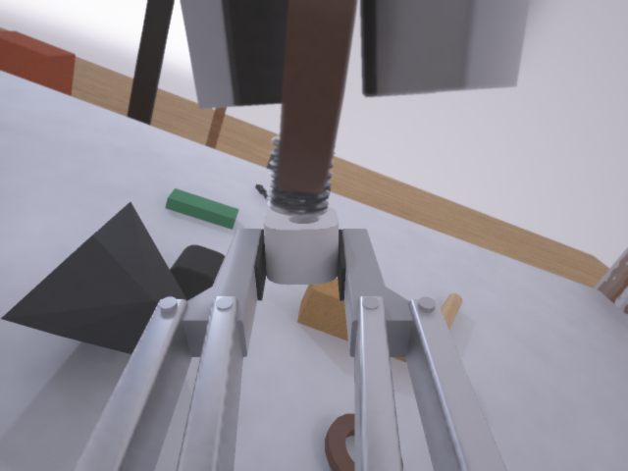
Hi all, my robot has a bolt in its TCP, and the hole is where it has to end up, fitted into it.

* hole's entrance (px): [304, 218]
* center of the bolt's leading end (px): [297, 208]
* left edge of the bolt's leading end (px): [267, 205]
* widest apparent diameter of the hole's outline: 30 px
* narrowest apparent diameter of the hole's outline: 10 px
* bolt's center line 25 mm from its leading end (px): [314, 34]
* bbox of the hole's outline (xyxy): [289, 213, 319, 223]
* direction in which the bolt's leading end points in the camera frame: [-0.11, 0.93, 0.35]
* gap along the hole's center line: 25 mm
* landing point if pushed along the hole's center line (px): [300, 340]
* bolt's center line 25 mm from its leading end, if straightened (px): [293, 32]
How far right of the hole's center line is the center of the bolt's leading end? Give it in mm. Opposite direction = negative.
-1
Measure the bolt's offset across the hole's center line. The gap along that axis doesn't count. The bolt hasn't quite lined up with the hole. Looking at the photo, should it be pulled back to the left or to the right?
It should be pulled back to the right.
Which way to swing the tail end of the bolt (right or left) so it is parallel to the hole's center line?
left
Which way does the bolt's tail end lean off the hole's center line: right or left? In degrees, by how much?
right, 7 deg
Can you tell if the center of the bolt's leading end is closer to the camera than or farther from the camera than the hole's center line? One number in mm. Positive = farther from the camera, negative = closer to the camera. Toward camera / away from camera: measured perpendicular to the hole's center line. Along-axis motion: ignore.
-69
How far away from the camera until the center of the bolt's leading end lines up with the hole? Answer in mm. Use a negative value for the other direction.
+69
